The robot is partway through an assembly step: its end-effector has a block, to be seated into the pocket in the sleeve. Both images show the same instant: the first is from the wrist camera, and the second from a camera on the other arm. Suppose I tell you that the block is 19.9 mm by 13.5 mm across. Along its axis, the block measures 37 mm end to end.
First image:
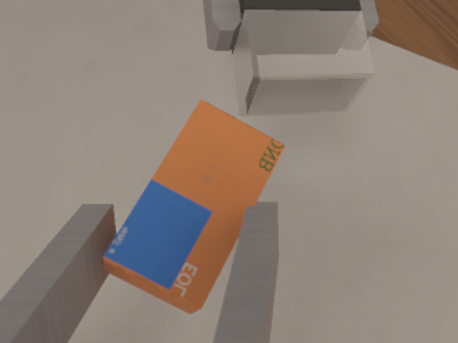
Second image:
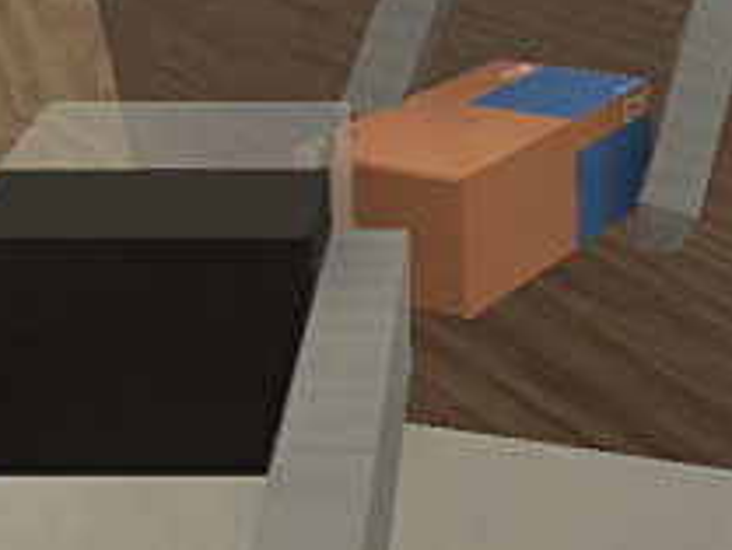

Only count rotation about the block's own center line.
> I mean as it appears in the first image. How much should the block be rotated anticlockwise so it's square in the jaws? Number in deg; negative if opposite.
19

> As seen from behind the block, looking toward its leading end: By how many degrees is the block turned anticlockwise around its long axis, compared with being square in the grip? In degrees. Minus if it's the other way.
-19

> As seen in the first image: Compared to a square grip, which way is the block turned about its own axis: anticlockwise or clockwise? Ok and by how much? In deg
19° clockwise

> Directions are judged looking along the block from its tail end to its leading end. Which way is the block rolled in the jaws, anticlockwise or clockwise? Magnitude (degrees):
19° clockwise
